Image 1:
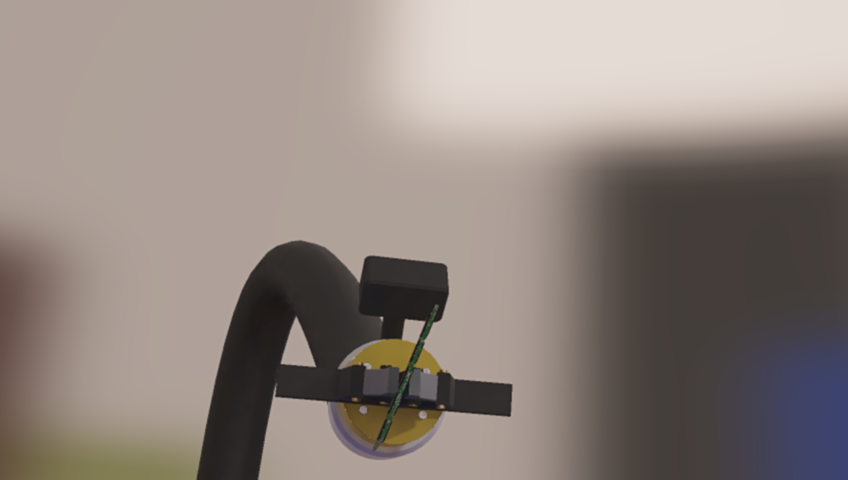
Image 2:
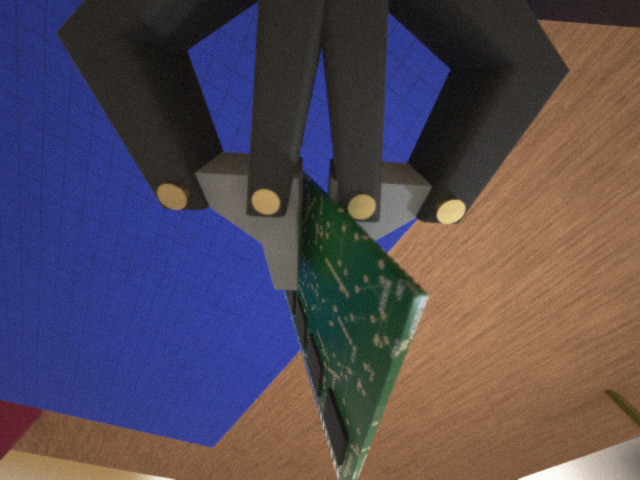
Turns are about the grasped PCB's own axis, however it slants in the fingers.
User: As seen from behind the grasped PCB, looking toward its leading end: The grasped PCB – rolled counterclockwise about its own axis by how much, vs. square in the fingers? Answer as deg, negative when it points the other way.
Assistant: +18
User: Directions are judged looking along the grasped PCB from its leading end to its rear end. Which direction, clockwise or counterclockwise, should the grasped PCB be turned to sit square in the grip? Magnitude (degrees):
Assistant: counterclockwise, 18°
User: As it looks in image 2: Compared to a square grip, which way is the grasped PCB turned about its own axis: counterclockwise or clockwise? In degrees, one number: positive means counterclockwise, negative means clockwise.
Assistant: +18
